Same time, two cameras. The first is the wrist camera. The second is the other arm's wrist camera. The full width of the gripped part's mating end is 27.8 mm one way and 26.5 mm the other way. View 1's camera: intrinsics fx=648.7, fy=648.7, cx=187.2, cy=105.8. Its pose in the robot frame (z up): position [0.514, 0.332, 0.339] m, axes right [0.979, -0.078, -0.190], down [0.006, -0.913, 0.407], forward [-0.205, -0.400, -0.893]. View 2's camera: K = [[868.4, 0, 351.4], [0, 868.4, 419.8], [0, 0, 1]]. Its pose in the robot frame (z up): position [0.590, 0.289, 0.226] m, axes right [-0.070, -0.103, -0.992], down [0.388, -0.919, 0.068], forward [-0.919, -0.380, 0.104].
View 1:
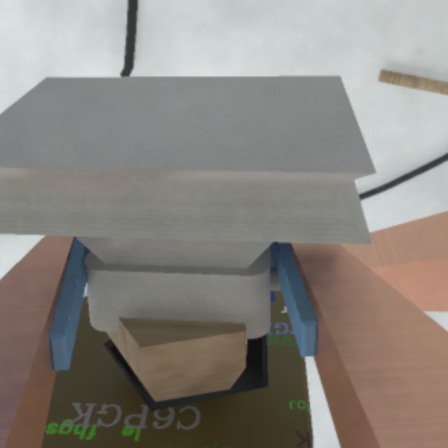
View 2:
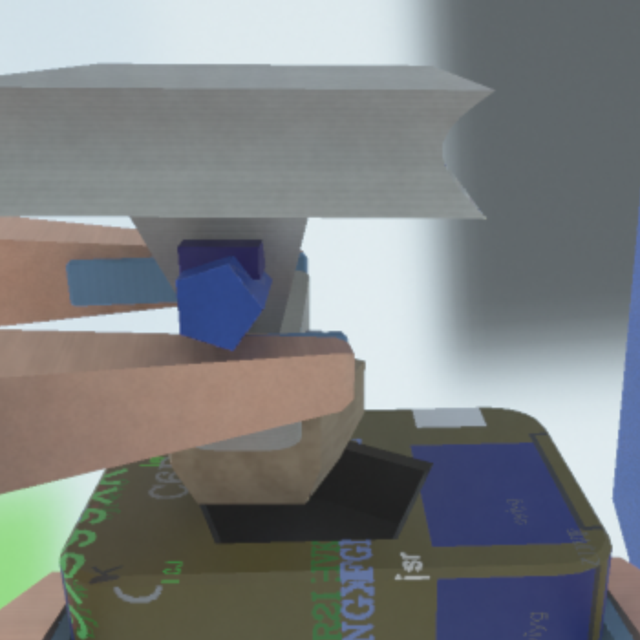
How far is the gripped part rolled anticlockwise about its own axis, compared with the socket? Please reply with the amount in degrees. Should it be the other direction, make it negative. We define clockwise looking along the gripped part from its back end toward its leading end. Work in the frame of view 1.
-1

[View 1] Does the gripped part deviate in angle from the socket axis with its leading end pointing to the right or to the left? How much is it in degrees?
left, 1°

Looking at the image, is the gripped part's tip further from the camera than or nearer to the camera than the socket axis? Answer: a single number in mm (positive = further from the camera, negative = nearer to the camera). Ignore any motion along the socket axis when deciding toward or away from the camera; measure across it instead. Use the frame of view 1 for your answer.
-6.3

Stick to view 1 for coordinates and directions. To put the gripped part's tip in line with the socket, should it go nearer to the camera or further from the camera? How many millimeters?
further, 6.3 mm

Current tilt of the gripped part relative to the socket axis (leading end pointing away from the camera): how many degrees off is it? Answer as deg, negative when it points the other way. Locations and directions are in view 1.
-1

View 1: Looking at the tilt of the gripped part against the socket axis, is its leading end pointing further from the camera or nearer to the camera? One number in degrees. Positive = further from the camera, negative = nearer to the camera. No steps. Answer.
-1

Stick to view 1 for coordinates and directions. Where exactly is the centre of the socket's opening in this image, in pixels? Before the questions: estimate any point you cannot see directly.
(192, 345)

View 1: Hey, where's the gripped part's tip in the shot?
(183, 361)

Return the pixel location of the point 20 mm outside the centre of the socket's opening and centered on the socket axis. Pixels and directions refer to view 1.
(186, 256)

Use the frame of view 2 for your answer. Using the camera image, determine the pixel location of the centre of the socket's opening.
(308, 484)

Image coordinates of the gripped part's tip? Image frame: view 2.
(258, 469)

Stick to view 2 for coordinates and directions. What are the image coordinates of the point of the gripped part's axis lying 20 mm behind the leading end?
(252, 323)

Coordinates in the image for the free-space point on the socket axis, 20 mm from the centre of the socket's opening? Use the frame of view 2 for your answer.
(303, 337)

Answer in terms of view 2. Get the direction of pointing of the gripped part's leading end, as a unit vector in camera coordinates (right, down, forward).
[-0.01, 0.91, 0.41]

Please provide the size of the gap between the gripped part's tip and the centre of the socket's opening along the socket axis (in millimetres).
1.8 mm

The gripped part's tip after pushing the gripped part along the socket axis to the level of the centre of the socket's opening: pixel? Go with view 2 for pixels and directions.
(259, 482)

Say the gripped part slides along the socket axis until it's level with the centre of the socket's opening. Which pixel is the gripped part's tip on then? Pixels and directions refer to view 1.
(184, 369)

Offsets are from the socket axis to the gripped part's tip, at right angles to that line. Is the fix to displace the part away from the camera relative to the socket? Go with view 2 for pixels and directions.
No

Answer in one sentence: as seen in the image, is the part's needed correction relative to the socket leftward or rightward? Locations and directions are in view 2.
Its needed correction is rightward.

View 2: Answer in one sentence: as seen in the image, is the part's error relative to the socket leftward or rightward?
Its error is leftward.
